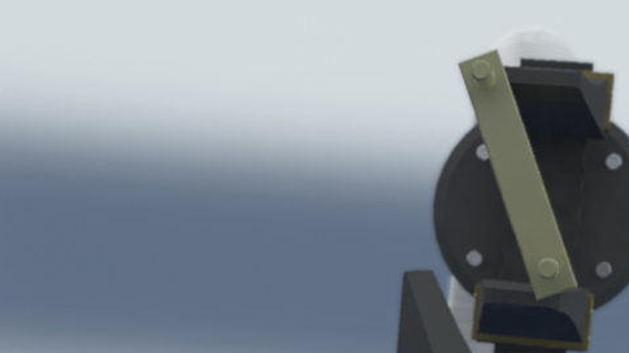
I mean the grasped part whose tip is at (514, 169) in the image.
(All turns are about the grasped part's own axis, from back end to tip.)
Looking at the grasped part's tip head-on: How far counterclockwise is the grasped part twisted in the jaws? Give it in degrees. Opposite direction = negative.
+23.6
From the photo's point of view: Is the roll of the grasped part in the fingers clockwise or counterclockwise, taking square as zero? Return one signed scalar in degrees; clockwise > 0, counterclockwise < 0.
-23.6
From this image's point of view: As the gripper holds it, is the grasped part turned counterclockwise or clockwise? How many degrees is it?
23.6° counterclockwise
